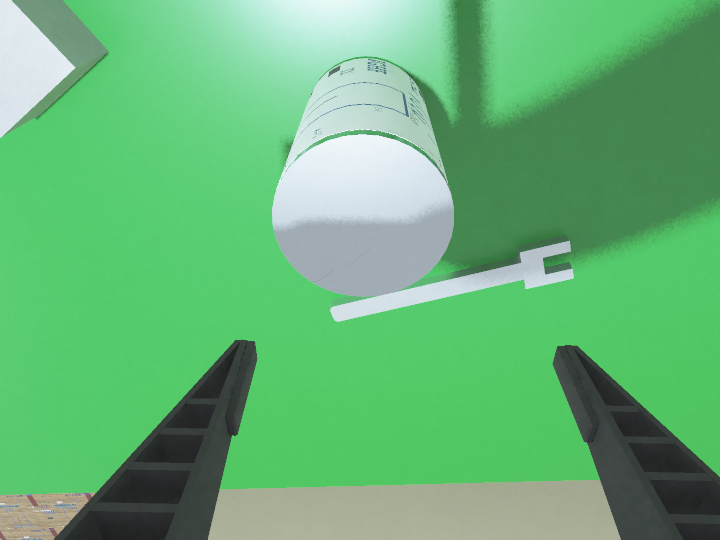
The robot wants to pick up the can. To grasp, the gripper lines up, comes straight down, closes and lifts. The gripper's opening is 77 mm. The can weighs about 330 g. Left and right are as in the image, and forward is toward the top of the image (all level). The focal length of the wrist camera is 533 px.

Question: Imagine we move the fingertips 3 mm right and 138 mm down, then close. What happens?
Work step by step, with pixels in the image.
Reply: Open fingertips: (316, 155) and (477, 157)
Their height above the table: 51 mm
Way in: a finger hits the can at (294, 232).
Answer: A finger hits the can on the way in.
